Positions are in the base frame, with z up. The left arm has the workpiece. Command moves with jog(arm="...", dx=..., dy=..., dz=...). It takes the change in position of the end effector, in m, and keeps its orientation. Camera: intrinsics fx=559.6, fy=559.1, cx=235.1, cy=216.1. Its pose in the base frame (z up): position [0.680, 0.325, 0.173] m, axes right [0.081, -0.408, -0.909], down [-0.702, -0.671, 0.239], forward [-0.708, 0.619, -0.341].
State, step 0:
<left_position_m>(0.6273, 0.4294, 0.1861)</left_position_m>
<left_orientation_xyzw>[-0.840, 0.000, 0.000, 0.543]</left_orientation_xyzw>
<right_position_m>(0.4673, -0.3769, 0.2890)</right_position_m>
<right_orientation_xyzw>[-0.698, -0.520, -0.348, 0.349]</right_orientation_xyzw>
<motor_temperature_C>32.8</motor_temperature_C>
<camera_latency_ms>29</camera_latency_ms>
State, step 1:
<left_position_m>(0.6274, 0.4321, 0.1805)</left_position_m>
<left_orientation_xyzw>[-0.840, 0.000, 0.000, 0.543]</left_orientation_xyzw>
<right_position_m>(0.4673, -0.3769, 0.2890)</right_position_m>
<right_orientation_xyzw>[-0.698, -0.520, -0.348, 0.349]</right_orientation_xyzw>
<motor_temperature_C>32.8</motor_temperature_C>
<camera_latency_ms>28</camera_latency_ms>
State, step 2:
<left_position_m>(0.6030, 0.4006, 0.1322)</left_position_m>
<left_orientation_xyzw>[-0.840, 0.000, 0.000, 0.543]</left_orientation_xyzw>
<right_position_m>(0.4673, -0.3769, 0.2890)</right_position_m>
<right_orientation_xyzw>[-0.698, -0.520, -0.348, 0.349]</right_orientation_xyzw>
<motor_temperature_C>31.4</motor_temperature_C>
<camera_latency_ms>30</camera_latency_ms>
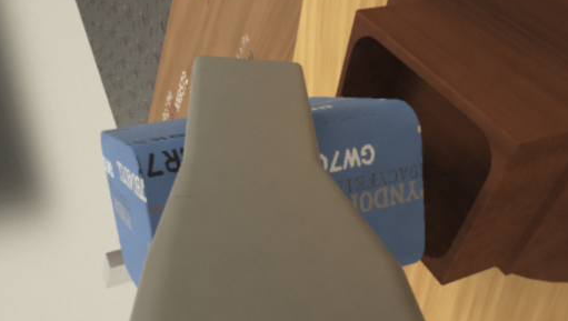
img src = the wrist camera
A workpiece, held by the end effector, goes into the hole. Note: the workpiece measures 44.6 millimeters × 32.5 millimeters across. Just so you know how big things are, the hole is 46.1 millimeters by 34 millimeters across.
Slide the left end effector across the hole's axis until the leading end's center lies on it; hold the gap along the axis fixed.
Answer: jog(arm="left", dx=0.0049, dy=0.0003, dz=0.0000)

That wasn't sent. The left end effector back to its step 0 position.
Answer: jog(arm="left", dx=0.0243, dy=0.0288, dz=0.0539)

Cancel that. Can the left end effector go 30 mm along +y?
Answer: jog(arm="left", dx=0.0000, dy=0.0300, dz=0.0000)
